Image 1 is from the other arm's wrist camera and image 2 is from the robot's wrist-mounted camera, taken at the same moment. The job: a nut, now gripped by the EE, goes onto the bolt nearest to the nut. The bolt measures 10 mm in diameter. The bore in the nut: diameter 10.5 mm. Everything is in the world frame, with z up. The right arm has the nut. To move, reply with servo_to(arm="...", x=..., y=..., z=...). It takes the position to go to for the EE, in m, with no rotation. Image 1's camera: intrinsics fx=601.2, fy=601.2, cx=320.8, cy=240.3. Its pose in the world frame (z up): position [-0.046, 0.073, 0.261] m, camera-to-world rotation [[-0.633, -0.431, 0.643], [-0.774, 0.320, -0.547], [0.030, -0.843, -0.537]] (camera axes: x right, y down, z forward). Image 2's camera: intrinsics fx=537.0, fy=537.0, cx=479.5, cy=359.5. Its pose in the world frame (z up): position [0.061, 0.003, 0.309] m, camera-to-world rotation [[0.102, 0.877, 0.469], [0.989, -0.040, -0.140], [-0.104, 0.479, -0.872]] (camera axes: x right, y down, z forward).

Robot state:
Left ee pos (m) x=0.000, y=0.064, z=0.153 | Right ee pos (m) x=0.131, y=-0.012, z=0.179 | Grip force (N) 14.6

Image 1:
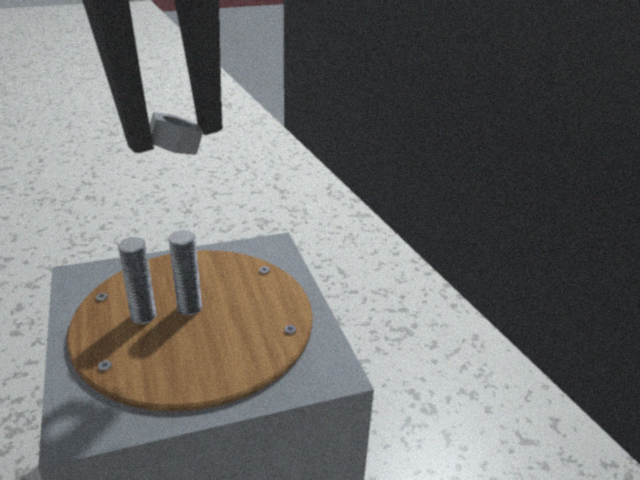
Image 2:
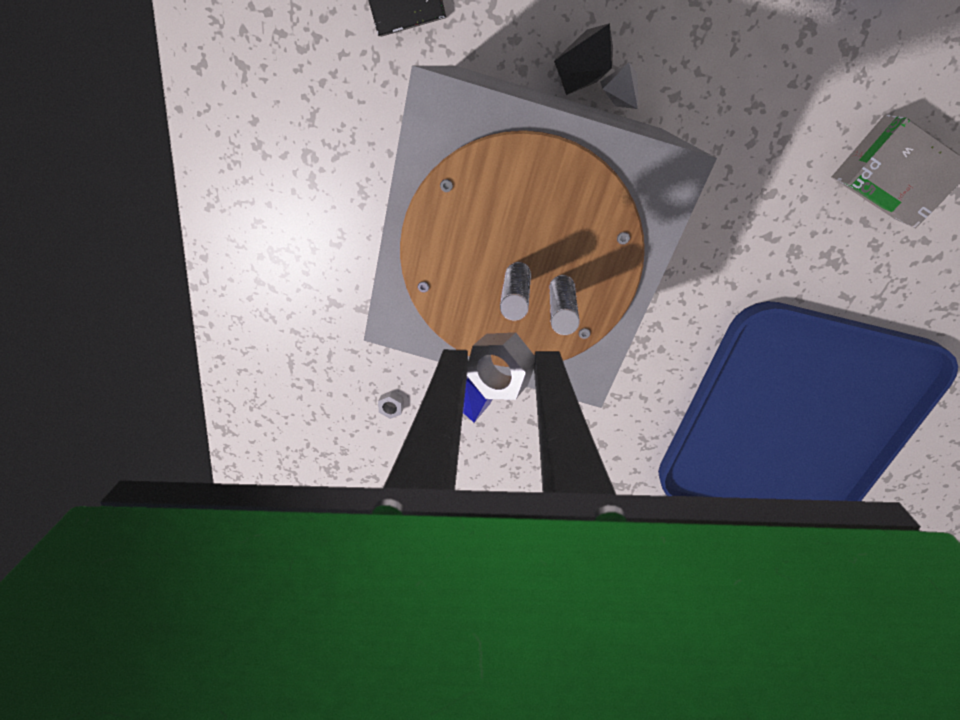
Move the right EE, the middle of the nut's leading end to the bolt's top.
servo_to(arm="right", x=0.131, y=-0.012, z=0.142)
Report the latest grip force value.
14.6 N
